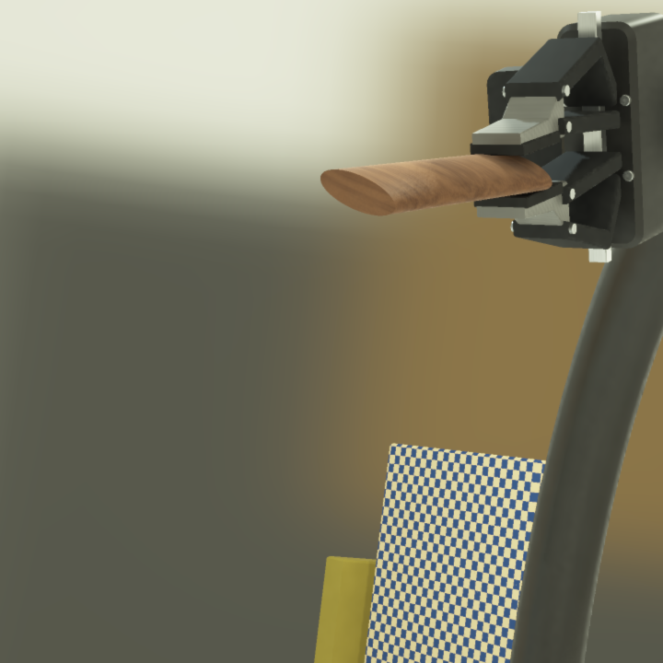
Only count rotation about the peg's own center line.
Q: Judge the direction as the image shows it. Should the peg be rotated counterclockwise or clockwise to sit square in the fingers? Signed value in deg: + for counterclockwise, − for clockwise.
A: +20
